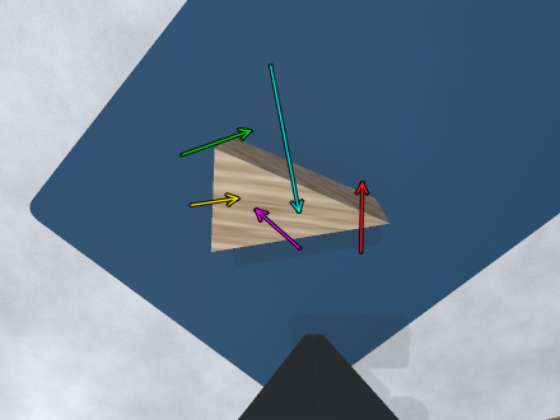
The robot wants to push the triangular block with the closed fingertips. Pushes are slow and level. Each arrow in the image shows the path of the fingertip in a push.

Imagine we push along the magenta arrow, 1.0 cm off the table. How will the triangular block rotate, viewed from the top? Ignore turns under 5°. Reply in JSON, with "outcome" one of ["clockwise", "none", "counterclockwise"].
{"outcome": "clockwise"}
